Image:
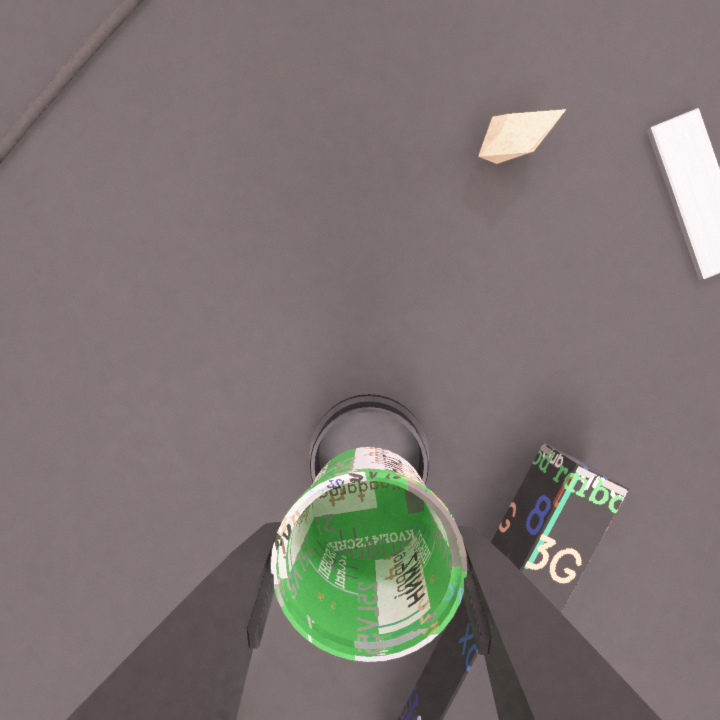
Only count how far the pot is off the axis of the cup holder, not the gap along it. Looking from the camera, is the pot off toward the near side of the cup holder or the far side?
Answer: Far side
